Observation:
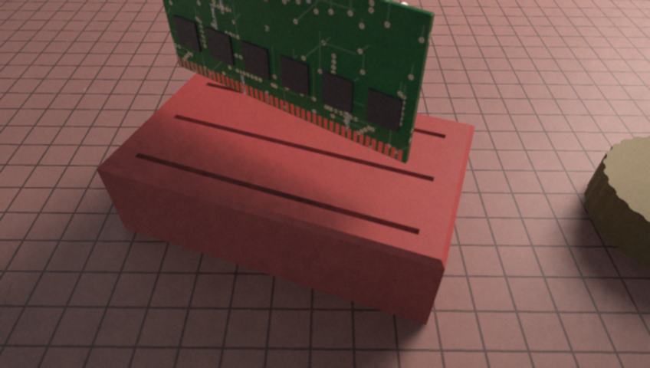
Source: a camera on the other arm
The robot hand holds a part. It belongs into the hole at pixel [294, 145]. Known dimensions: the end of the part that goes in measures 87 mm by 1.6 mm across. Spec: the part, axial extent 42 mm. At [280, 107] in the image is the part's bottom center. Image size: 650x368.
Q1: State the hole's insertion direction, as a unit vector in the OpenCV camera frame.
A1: [-0.01, 0.70, 0.71]

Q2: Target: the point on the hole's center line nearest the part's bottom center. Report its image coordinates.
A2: [293, 120]

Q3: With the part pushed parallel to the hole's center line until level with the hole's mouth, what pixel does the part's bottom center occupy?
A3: [282, 133]

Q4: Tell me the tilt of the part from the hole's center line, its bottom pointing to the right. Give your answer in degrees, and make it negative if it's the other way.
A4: 0

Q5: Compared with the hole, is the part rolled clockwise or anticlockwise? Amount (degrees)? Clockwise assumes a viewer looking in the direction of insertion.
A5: 14° clockwise

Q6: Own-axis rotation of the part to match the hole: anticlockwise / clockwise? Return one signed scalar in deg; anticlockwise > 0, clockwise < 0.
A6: 14

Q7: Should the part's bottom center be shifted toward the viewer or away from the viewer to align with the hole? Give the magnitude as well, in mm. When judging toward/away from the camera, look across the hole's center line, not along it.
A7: 6.5 mm toward

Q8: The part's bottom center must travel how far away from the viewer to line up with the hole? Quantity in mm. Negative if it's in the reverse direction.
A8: -6.5
